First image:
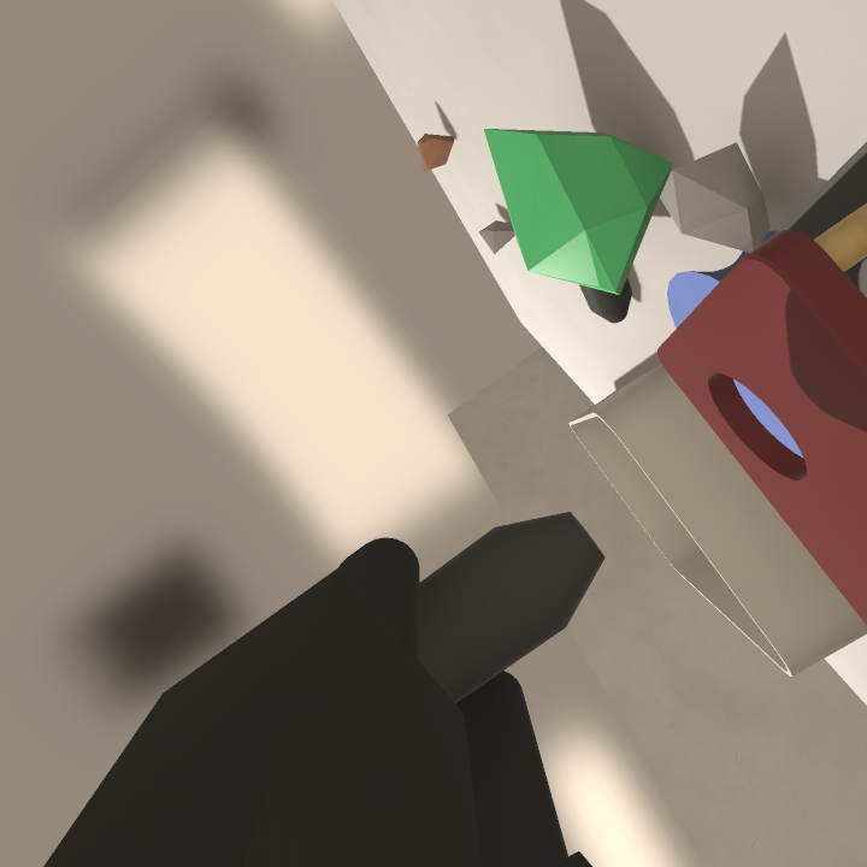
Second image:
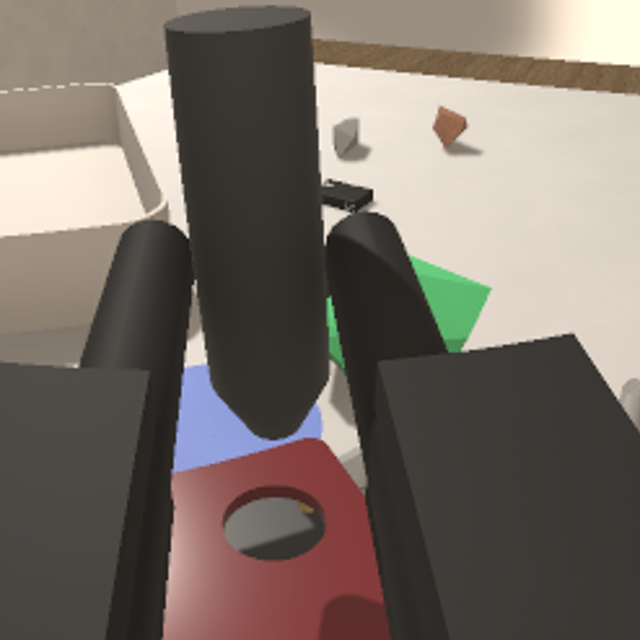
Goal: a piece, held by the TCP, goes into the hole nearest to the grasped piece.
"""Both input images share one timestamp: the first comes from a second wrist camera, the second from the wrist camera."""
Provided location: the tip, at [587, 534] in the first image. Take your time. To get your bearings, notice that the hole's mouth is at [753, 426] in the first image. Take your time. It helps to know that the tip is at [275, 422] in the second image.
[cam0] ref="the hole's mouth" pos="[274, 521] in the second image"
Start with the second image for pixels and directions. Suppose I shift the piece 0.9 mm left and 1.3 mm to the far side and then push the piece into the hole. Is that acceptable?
No. Swing the piece's tail end 3° right, pivoting on its tip. Then make that move, and guide it straight in.
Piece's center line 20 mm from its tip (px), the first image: [498, 597]
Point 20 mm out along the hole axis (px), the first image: [653, 491]
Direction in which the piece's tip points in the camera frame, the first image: [0.78, -0.61, -0.15]
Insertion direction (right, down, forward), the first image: [0.80, -0.58, -0.14]
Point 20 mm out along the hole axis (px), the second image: [272, 464]
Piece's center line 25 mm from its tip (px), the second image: [264, 318]
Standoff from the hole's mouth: 33.8 mm
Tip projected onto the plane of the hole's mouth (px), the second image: [278, 525]
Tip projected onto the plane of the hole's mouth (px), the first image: [755, 424]
